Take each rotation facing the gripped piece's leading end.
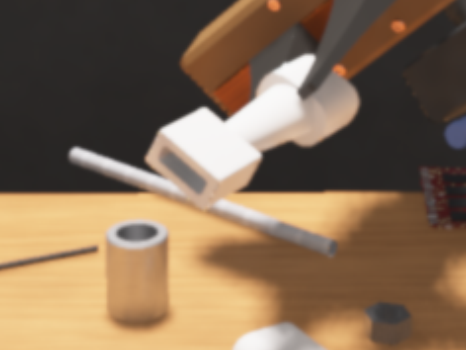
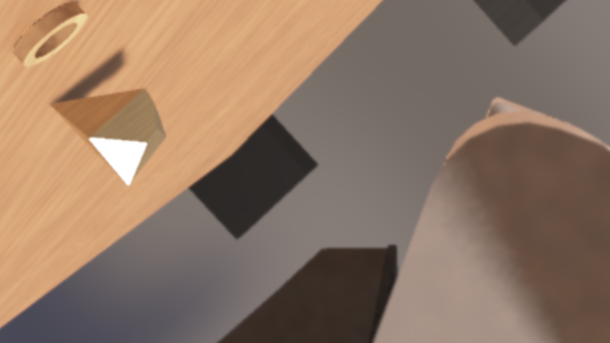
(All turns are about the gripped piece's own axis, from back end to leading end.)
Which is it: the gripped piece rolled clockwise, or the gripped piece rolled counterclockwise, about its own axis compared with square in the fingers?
Counterclockwise
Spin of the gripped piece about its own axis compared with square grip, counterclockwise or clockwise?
Counterclockwise
